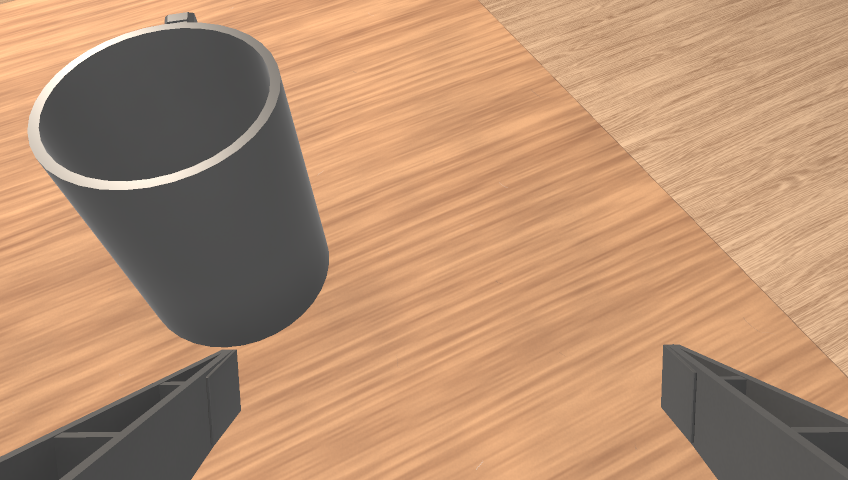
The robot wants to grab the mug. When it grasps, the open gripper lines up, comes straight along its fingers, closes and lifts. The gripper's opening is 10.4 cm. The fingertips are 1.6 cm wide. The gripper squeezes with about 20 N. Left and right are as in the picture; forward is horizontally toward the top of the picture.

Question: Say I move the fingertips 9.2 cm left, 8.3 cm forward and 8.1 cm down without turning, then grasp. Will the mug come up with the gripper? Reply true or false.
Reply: true

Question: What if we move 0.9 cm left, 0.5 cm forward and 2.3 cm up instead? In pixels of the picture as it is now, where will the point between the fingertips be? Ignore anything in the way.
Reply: [403, 315]

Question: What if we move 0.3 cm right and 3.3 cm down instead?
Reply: [460, 424]

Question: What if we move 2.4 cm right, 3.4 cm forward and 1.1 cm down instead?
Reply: [528, 283]

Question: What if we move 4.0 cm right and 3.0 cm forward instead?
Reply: [593, 272]
